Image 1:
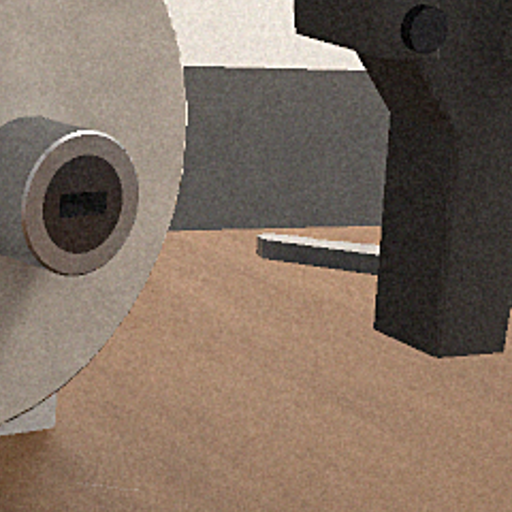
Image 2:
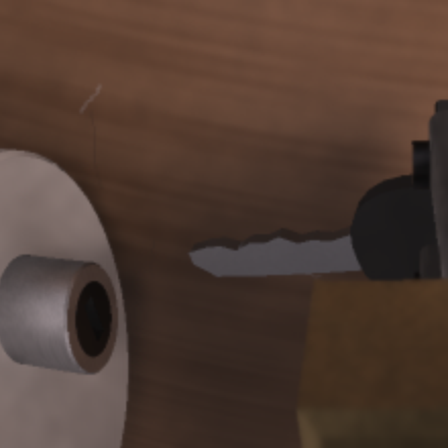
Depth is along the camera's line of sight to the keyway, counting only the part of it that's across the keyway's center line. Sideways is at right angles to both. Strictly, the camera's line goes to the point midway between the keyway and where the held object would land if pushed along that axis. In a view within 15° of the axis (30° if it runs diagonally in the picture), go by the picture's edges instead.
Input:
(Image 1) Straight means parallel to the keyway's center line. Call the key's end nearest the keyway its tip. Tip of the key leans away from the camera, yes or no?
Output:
No
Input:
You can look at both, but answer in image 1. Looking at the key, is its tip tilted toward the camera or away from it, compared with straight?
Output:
toward
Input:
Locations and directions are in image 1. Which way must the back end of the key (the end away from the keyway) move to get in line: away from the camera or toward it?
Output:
Toward it
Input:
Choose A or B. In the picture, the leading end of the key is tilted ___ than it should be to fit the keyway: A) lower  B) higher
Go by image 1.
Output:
A
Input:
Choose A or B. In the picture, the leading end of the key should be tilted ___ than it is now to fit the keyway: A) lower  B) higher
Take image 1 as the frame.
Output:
B
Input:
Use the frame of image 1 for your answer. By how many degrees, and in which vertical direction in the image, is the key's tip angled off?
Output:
7° down
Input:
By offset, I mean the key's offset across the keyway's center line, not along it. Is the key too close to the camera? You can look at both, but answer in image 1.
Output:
No.
